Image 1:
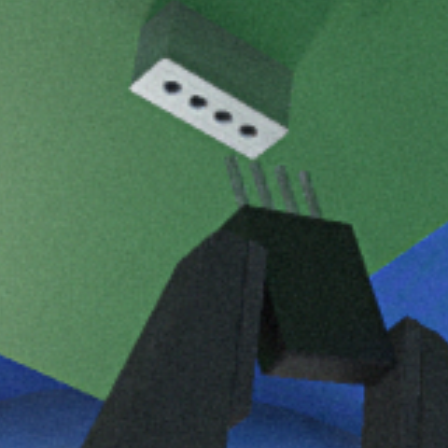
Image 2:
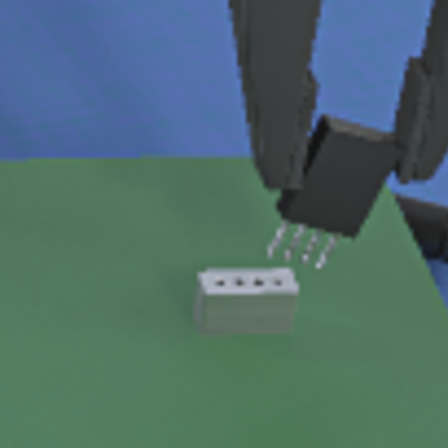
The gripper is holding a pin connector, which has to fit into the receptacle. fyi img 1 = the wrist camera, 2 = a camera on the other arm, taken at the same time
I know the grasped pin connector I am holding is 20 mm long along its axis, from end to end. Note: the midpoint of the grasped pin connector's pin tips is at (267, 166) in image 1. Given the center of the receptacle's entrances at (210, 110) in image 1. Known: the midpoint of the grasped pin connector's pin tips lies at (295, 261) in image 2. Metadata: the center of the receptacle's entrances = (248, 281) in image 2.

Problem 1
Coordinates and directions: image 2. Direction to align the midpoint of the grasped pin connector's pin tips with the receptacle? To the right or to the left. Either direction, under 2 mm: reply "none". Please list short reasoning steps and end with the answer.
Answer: Tip at (295, 261), receptacle at (248, 281)
Gap along the axis ≈ 2.9 mm
Pushed straight in, it lands at (291, 278)
Its miss has a component of 41.5 px to the right
Scale that way ≈ 7.61 px/mm
Offset = 41.5 / 7.61 = 5.5 mm
So: Left
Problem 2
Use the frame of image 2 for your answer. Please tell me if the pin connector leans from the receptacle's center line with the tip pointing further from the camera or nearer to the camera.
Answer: Nearer
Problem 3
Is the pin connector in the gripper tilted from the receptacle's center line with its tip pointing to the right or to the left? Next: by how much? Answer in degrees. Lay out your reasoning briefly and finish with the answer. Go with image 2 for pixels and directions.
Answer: Tip at (295, 261)
20 mm back along its center line: (362, 131)
If it were straight, that would be at (319, 133)
The difference has a component of 42.6 px to the right
At about 7.99 px/mm, that's 42.6 / 7.99 = 5.3 mm
Its back end leans asin(5.3 / 20) = 15° that way, so its tip points to the left
So: 15° left
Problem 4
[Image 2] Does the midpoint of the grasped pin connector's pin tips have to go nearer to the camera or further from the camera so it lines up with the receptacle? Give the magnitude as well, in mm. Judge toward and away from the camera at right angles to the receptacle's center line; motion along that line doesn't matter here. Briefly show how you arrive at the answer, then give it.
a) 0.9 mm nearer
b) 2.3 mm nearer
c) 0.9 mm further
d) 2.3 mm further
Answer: Image 2: tip at (295, 261), receptacle at (248, 281)
Image 1: tip at (267, 166), receptacle at (210, 110)
Let g be the gap along the axis, d the offset away from image 2's camera, and s the offset to the right in image 2
s ≈ 5.5 mm
In image 2 it looks 3.6 mm out along the axis: 0.8 g + 0.6 d - 0.01 s = 3.6
In image 1 it looks 4.0 mm out along the axis: 0.74 g - 0.43 d + 0.53 s = 4.0
Solving: g = 2.8 mm, d = 2.3 mm
So: b
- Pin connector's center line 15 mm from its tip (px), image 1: (314, 316)
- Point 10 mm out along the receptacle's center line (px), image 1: (197, 201)
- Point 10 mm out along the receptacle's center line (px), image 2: (259, 219)
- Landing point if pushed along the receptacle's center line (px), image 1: (270, 141)
